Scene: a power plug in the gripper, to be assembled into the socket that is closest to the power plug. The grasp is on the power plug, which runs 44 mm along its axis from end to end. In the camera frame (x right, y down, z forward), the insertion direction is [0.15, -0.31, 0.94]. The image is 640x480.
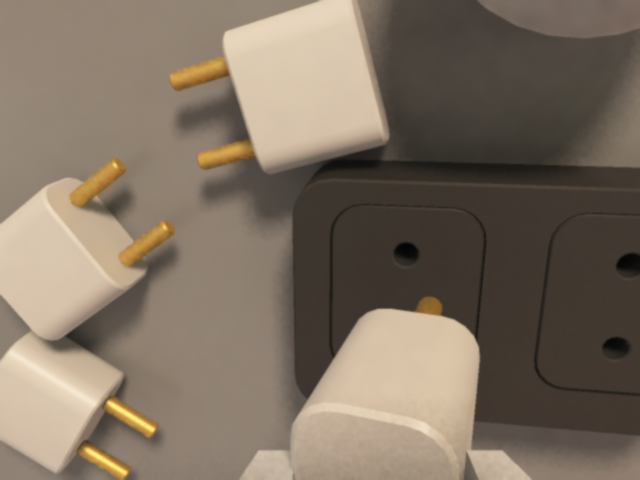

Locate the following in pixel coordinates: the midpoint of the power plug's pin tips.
[427, 353]
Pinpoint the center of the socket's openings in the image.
[403, 295]
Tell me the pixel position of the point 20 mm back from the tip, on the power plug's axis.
[406, 413]
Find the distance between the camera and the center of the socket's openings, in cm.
13.2 cm
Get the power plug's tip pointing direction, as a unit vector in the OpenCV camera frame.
[0.32, -0.30, 0.90]
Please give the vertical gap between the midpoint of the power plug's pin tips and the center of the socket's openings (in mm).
20.8
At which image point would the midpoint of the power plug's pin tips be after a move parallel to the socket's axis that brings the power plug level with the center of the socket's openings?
[425, 306]
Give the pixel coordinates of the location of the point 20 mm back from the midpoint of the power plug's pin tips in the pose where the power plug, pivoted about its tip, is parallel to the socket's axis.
[430, 416]
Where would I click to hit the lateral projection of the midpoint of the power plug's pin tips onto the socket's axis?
[402, 340]
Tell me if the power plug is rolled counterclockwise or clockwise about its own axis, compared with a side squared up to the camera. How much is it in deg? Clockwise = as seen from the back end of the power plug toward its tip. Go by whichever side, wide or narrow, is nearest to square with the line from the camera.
13 degrees counterclockwise
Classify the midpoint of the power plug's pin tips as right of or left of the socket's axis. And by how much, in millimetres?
4.6 mm right
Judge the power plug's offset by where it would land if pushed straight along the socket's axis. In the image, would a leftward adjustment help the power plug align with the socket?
Yes
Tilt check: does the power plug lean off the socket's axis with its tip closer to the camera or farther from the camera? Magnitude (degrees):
1 degree farther
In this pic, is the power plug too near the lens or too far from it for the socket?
Too far
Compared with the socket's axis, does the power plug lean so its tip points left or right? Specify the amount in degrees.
10 degrees right
